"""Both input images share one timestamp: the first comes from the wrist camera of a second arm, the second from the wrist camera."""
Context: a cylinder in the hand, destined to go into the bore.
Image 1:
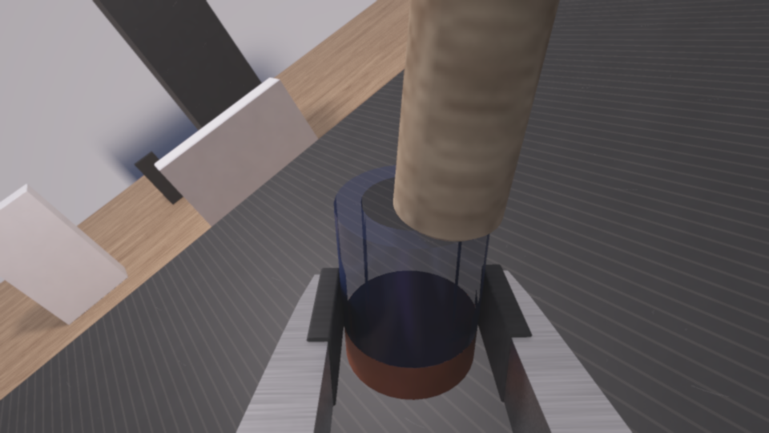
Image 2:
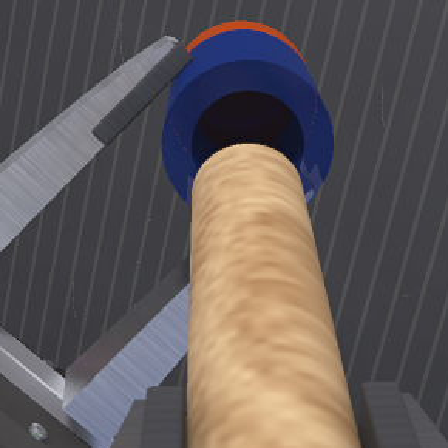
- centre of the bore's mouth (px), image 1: (412, 200)
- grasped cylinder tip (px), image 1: (446, 212)
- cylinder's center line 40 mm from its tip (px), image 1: (477, 30)
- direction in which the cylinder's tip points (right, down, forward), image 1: [-0.06, 0.80, 0.60]
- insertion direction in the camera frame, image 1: [0.01, 0.83, 0.55]
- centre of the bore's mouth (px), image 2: (247, 146)
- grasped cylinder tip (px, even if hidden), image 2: (247, 192)
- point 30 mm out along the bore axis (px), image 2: (253, 191)
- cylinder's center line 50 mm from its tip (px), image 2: (258, 309)
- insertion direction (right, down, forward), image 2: [-0.04, -0.43, 0.90]
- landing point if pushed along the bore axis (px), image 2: (246, 190)
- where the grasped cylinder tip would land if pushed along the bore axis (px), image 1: (446, 216)
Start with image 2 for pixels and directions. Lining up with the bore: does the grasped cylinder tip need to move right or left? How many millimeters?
right, 1.4 mm
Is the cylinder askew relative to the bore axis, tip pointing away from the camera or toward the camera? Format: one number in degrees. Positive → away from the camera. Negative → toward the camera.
-5
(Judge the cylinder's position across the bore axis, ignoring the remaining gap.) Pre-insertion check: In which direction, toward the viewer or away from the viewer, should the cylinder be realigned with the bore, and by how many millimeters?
Toward the viewer, 10.0 mm
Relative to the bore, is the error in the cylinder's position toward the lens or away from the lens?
Away from the lens
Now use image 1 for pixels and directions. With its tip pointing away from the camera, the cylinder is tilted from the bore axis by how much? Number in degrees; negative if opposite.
3
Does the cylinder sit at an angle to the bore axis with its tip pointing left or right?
left
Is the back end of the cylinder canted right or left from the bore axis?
right
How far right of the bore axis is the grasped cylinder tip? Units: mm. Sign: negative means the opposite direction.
8.0
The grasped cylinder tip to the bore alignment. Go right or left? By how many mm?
left, 8.0 mm
